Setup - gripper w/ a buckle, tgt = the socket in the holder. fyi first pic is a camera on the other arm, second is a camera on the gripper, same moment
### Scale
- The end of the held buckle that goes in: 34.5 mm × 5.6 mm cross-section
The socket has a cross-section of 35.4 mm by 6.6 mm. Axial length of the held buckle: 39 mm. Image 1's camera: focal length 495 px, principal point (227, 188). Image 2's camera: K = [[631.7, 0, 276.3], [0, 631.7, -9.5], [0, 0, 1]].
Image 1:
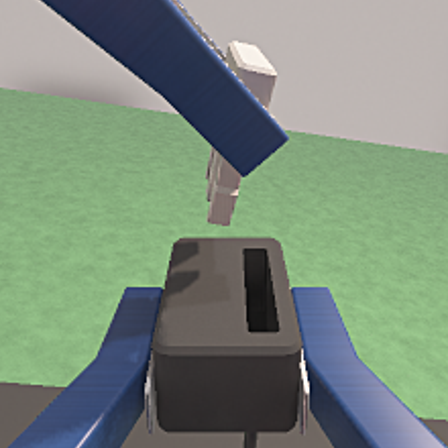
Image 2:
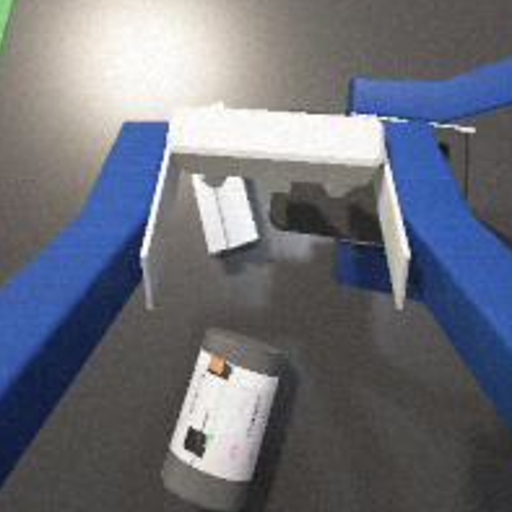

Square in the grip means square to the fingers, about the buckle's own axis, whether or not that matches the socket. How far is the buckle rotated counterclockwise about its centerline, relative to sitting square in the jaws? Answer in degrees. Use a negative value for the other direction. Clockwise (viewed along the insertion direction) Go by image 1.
-4
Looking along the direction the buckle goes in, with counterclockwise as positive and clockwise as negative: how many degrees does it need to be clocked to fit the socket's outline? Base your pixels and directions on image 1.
-3°
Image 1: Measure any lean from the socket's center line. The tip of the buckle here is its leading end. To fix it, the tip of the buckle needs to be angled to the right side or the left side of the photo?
It needs to be angled to the right side.
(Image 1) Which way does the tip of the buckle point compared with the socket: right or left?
Left
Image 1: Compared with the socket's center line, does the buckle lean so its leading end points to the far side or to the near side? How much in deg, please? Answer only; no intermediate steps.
Far side, 1 degree
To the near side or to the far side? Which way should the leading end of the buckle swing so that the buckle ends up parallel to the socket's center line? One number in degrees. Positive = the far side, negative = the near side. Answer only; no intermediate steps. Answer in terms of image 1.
-1
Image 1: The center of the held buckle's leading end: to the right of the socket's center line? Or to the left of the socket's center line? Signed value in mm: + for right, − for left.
-11
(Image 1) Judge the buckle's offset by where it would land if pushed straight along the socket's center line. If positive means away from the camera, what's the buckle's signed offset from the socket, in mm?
+24 mm
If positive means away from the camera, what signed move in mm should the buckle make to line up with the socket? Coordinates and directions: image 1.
-24 mm
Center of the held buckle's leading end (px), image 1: (216, 198)
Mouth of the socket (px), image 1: (258, 284)
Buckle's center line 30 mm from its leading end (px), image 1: (242, 90)
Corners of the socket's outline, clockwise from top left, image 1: (242, 248), (267, 248), (280, 333), (247, 333)
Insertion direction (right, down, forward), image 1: [0.00, 0.93, 0.37]
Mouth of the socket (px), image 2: (377, 148)
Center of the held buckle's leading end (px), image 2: (275, 180)
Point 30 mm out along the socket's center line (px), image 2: (393, 144)
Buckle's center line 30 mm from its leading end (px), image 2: (275, 146)
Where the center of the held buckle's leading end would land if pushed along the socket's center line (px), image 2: (277, 179)
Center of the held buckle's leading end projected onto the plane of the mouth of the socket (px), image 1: (216, 237)
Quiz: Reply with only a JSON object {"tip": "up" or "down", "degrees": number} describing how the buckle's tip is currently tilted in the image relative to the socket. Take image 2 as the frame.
{"tip": "down", "degrees": 13}
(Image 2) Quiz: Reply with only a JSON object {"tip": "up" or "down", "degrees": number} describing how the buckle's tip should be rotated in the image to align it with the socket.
{"tip": "up", "degrees": 13}
